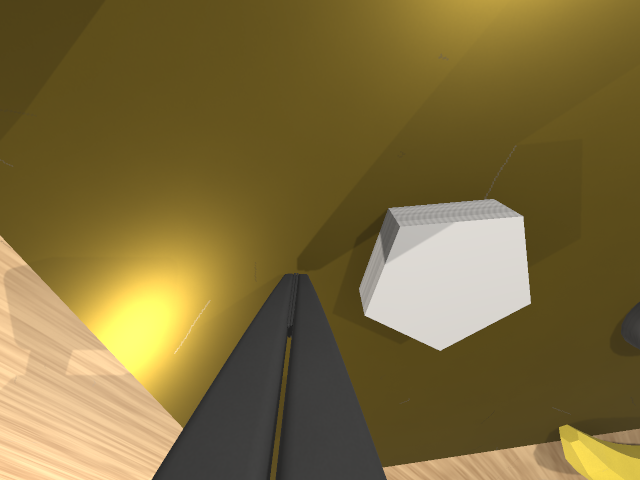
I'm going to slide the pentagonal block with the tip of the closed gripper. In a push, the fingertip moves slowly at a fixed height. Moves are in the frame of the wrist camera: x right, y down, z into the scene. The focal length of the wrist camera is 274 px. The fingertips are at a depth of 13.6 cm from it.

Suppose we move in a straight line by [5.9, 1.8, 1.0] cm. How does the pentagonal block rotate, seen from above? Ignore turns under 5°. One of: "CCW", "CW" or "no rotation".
CCW
